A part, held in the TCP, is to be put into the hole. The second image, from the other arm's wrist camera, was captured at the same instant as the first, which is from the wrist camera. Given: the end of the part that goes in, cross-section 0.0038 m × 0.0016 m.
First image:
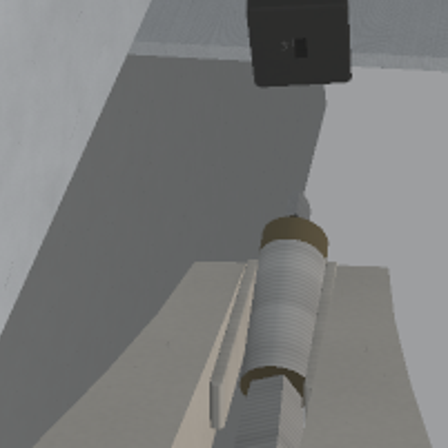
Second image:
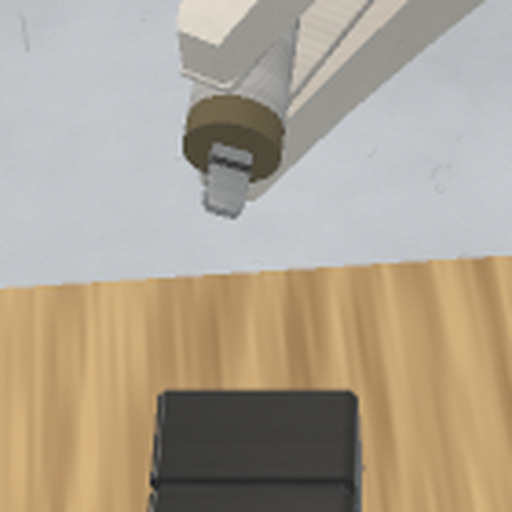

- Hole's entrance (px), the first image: (300, 48)
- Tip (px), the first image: (300, 196)
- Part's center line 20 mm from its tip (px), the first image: (284, 325)
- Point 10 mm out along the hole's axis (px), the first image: (300, 100)
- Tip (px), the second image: (222, 212)
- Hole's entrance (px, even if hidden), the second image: (263, 429)
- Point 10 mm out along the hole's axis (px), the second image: (269, 327)
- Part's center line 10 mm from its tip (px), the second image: (235, 131)
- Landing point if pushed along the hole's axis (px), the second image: (205, 431)
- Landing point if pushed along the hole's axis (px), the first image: (299, 72)

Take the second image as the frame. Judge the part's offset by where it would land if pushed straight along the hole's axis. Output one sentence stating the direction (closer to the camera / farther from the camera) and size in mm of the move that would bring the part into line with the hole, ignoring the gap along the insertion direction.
Move it 1.0 mm closer to the camera.

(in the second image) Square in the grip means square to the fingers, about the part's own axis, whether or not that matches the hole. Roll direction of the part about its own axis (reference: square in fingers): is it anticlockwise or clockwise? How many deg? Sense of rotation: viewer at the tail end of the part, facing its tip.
22° anticlockwise

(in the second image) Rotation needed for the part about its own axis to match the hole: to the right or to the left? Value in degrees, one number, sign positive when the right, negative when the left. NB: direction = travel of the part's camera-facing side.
-22

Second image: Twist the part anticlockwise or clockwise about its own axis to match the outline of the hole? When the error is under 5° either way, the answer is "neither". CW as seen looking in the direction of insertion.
Clockwise

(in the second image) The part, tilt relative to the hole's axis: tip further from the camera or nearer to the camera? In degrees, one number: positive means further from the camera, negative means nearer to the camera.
-5

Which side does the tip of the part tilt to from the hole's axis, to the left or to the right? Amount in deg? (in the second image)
3° left

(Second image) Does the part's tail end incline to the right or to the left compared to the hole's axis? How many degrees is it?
3° right
